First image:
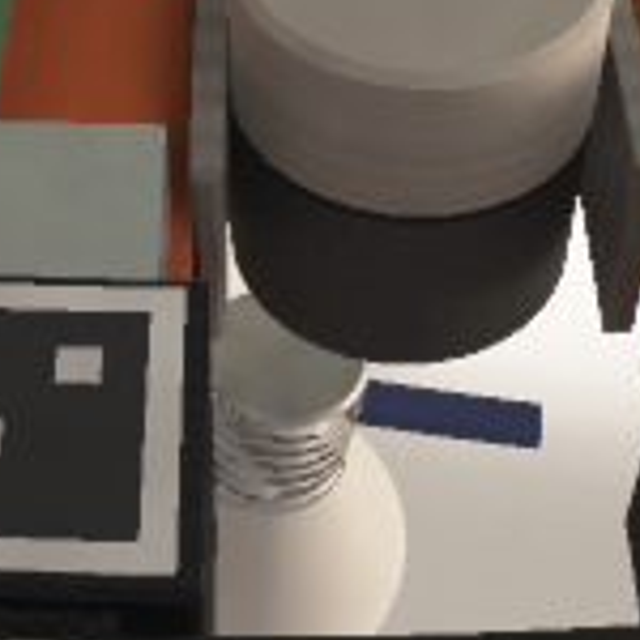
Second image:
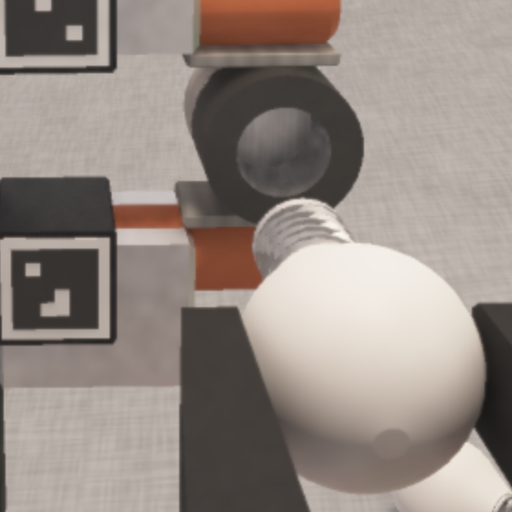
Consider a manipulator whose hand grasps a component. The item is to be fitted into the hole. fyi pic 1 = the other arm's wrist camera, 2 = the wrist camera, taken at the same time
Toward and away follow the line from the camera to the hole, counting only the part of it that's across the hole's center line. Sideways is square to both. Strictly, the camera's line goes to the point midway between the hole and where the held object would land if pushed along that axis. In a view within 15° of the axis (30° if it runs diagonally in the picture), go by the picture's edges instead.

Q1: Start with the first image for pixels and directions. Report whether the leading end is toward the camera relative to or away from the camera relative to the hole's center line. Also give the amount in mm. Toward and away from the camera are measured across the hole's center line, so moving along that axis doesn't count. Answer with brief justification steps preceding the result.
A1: The first image: leading end at [285, 351], hole at [399, 230]
The second image: leading end at [298, 239], hole at [283, 152]
Let g be the gap along the axis, d the offset away from the first image's camera, and s the offset to the right in the first image
s ≈ -7.0 mm
In the first image it looks 9.0 mm out along the axis: 0.65 g - 0.76 d - 0.04 s = 9.0
In the second image it looks -3.9 mm across the axis (right is positive): 0.89 d + 0.45 s = -3.9
Solving: g = 12.4 mm, d = -0.8 mm
Answer: 0.8 mm toward
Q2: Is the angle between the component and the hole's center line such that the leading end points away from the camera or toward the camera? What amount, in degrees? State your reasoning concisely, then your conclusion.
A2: Leading end at [285, 351]
30 mm back along its center line: [239, 559]
If it were straight, that would be at [281, 568]
The difference has a component of 4.8 px away from the camera
At about 10.47 px/mm, that's 4.8 / 10.47 = 0.5 mm
Its rear end leans asin(0.5 / 30) = 1° that way, so its leading end points toward the camera
Answer: 1 deg toward
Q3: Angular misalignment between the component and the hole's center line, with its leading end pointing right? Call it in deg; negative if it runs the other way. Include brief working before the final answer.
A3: Leading end at [285, 351]
30 mm back along its center line: [239, 559]
If it were straight, that would be at [281, 568]
The difference has a component of 42.4 px left
At about 12.58 px/mm, that's 42.4 / 12.58 = 3.4 mm
Its rear end leans asin(3.4 / 30) = 7° that way, so its leading end points right
Answer: 7
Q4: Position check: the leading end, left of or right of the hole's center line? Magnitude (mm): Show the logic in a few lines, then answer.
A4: Leading end at [285, 351], hole at [399, 230]
Gap along the axis ≈ 12.5 mm
Pushed straight in, it lands at [287, 234]
Its miss has a component of 112.2 px left
Scale that way ≈ 16.0 px/mm
Offset = 112.2 / 16.0 = 7.0 mm
Answer: 7.0 mm left
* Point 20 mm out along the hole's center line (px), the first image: [384, 409]
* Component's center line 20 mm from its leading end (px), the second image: [339, 328]
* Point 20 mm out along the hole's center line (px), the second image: [316, 207]
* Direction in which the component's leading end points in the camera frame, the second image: [-0.02, -0.37, 0.93]
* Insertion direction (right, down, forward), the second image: [0.00, -0.27, 0.96]
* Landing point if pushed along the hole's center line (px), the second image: [279, 202]
